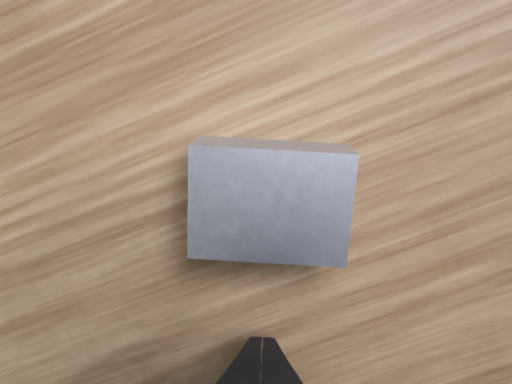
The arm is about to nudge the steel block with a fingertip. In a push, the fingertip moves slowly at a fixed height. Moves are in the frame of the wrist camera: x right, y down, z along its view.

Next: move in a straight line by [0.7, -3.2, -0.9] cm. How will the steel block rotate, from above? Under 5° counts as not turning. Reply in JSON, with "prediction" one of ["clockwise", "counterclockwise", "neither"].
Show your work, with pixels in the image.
The push goes from [262, 344] to [289, 236].
In the image, it goes mostly up.
The center of mass is at [269, 199].
The push's line passes right of the center of mass.
Pushing up, right of the center of mass, turns it counterclockwise.
Answer: {"prediction": "counterclockwise"}
